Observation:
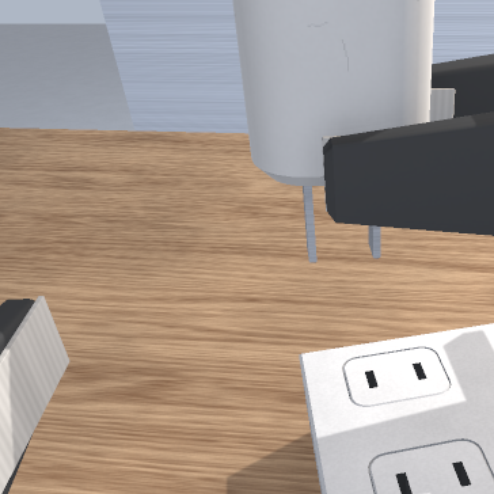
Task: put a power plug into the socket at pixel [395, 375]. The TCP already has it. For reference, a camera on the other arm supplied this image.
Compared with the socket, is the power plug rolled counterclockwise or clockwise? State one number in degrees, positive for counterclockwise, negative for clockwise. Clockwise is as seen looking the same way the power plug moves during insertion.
-2
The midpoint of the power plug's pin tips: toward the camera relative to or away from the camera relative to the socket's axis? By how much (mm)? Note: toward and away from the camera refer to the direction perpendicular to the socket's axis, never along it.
13 mm toward
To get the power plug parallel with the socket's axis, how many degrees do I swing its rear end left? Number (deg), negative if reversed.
3
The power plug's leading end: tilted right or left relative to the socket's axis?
Left
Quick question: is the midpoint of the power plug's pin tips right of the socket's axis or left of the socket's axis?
Left
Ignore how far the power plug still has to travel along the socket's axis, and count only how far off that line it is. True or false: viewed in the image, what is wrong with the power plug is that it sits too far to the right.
False
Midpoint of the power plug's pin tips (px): [343, 253]
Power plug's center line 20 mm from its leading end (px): [339, 157]
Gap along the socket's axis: 42 mm
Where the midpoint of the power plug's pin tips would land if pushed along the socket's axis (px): [358, 410]
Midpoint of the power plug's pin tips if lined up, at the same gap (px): [388, 224]
